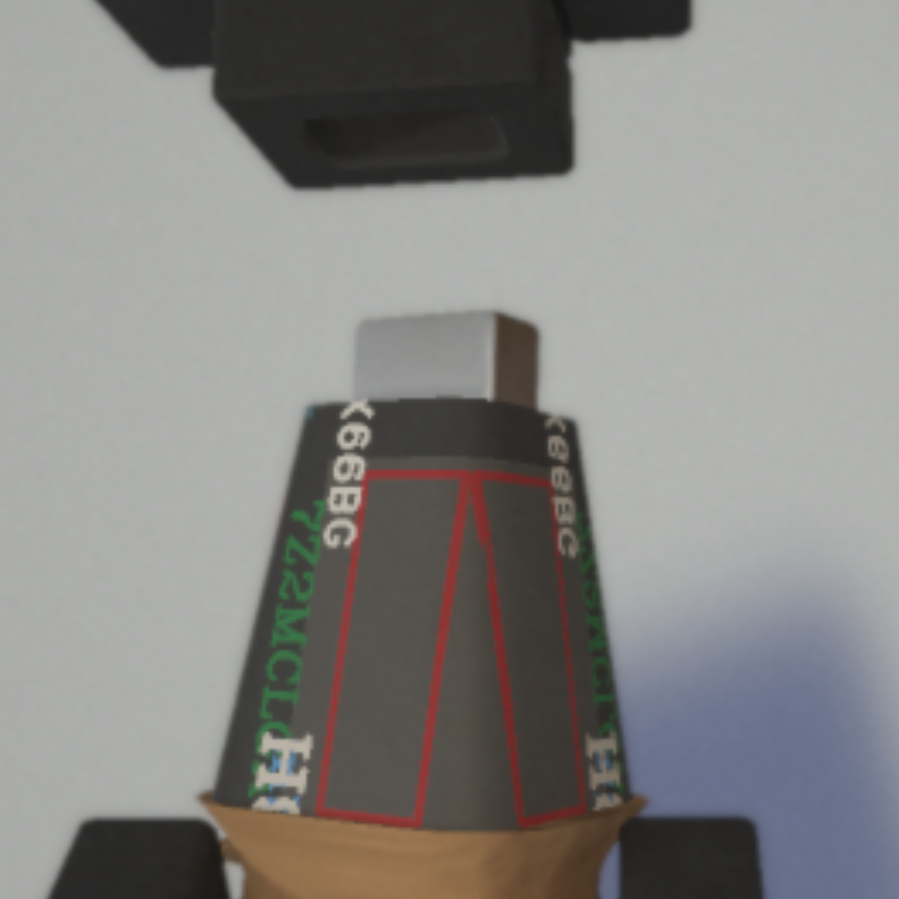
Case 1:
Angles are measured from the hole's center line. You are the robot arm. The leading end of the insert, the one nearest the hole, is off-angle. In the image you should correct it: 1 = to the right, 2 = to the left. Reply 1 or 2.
2

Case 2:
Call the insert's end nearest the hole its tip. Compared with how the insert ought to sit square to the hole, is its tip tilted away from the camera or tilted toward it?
Toward it

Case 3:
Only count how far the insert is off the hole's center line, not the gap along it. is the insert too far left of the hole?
no

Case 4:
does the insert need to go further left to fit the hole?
yes

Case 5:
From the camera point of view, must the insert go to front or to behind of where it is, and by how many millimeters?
To front, 1.0 mm

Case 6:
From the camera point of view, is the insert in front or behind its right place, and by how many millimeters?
Behind, 1.0 mm
